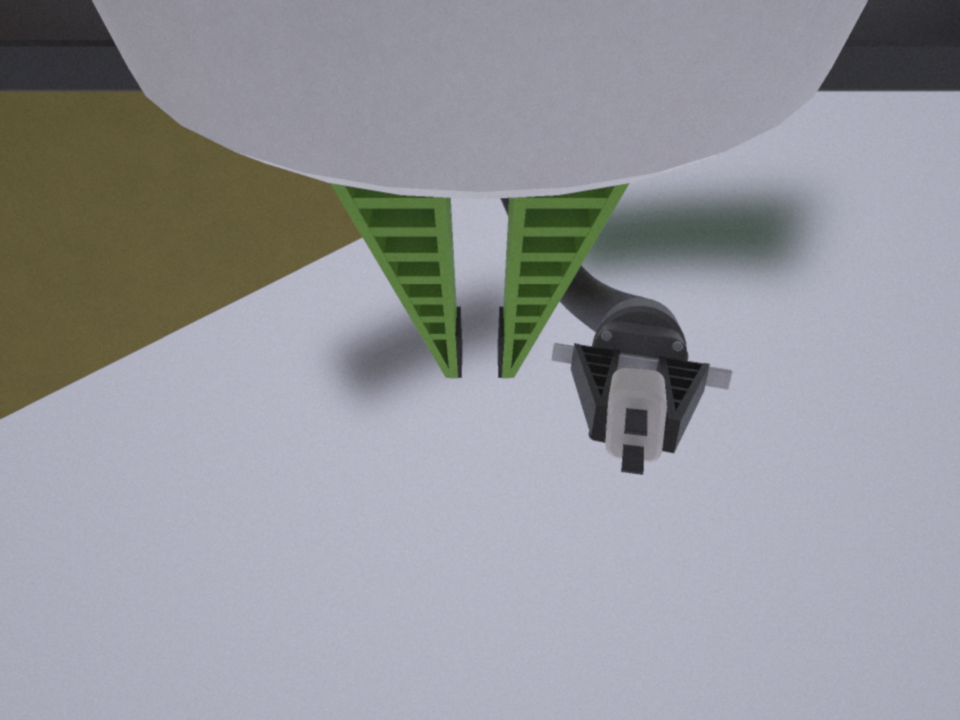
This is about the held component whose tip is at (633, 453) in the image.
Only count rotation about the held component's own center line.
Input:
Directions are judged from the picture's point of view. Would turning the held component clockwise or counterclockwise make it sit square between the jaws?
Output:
Clockwise

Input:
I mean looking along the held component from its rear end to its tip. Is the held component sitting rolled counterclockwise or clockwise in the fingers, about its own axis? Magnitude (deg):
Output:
Clockwise, 4.8°

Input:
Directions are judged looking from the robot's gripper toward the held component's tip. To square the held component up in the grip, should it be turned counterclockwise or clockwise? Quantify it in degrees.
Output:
Counterclockwise, 4.8°

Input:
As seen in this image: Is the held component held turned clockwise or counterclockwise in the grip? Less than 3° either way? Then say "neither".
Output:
Counterclockwise
